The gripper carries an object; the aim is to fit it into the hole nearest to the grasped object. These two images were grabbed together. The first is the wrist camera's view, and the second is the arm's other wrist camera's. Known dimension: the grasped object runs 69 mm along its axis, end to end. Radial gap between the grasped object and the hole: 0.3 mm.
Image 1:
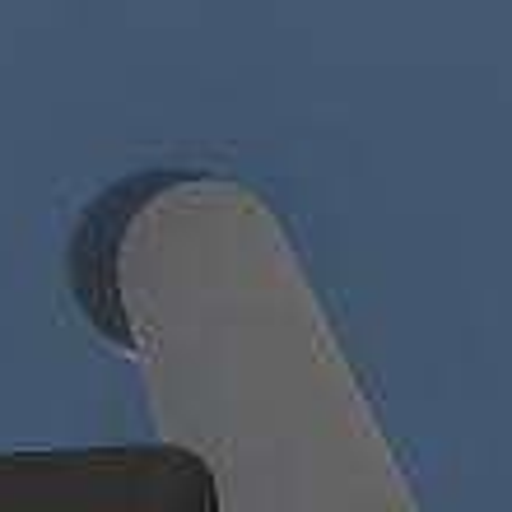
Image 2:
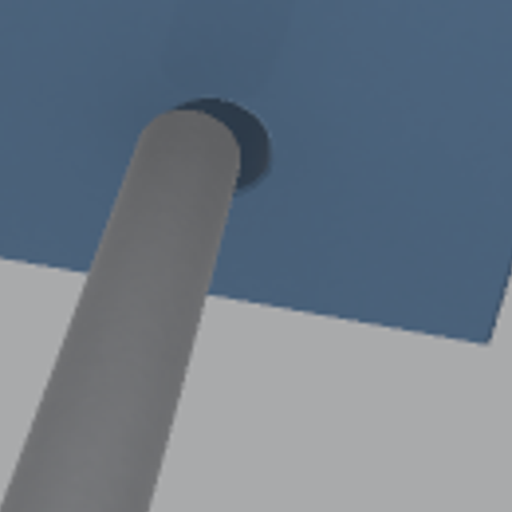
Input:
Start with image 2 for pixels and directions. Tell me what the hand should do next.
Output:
Tilt the object's rear end 3 degrees further from the camera, pivoting on its tip. Move the object 1.6 mm to the right. Then push it straight in.
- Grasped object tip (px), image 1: (201, 263)
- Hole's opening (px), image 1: (163, 264)
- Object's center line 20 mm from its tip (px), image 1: (244, 377)
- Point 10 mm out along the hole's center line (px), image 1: (176, 303)
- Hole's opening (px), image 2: (214, 148)
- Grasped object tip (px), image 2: (188, 155)
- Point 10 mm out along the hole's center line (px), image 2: (192, 235)
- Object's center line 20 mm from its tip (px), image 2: (133, 330)
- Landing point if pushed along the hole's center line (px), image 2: (191, 145)
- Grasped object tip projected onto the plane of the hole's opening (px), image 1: (200, 259)
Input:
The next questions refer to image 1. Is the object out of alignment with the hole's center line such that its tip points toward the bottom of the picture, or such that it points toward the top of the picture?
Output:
Up
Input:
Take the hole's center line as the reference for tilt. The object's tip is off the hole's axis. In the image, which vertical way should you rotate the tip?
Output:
Down
